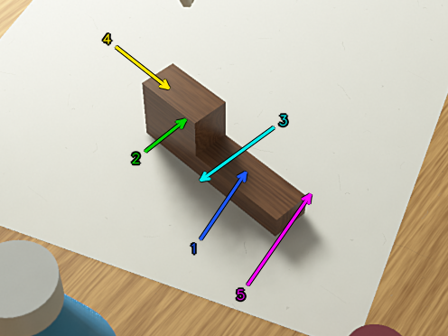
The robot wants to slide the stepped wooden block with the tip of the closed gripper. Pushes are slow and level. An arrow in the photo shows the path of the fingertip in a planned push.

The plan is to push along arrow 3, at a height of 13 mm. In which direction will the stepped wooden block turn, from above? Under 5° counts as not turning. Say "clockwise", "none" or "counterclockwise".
clockwise
